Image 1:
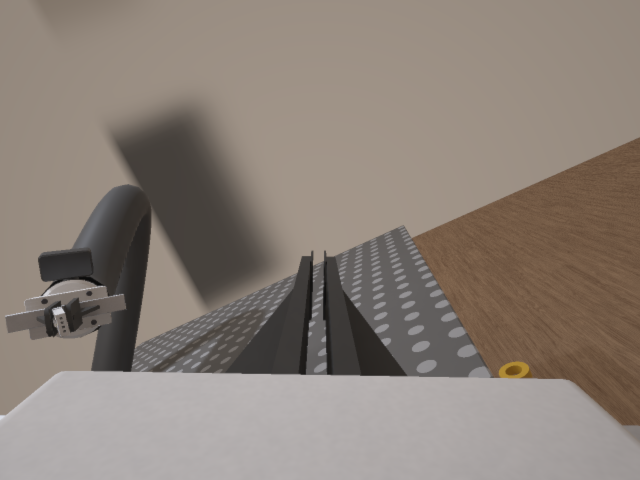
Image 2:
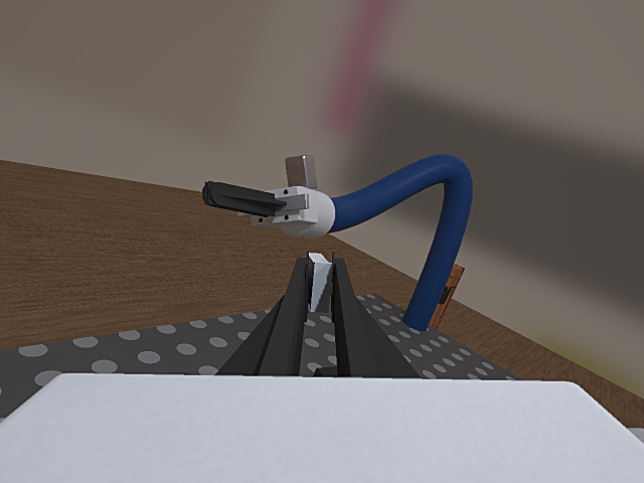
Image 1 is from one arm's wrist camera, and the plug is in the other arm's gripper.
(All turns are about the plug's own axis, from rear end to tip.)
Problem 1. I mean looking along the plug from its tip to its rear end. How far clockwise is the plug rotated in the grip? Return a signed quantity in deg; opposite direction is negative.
-4
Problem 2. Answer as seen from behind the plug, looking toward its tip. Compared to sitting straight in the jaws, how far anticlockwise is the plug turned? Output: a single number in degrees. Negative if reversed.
-4
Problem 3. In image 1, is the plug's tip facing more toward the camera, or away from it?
Toward
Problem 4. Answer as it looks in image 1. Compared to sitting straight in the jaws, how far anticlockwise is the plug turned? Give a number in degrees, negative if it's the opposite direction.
4
